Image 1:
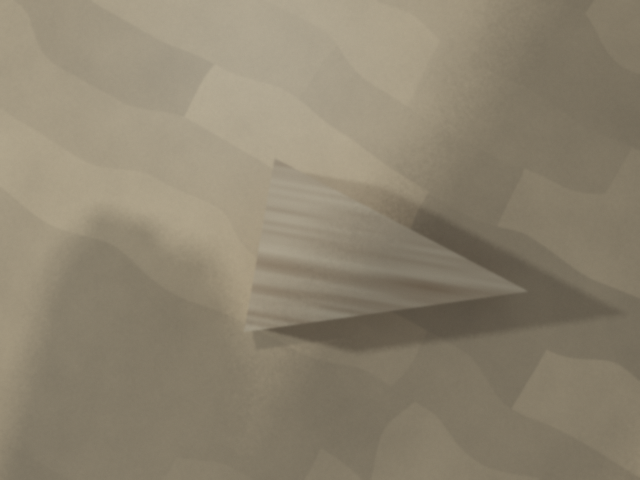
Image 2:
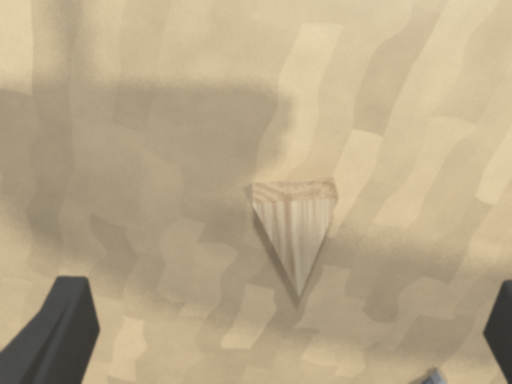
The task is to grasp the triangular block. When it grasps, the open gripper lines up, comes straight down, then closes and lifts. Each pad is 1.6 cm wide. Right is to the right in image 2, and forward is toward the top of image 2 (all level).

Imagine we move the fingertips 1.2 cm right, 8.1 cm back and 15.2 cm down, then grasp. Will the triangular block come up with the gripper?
Yes.

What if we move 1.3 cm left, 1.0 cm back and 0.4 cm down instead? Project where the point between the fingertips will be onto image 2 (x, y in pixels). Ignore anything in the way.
(240, 320)

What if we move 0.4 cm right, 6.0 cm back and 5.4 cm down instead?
(288, 312)

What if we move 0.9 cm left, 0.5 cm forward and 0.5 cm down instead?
(256, 276)

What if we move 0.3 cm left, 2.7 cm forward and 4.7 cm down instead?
(275, 122)
